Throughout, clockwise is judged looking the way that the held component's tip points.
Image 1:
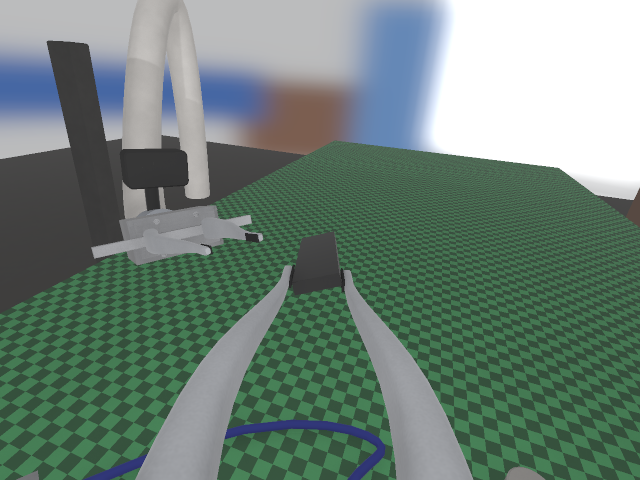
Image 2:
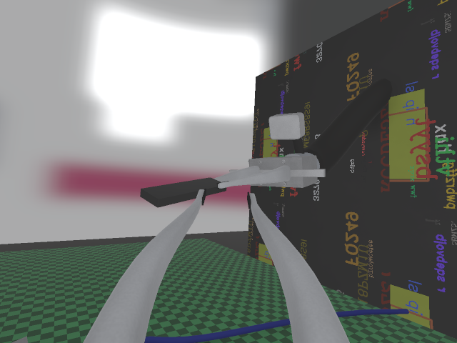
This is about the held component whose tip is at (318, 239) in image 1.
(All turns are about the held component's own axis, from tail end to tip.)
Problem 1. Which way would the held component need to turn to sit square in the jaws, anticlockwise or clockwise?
clockwise
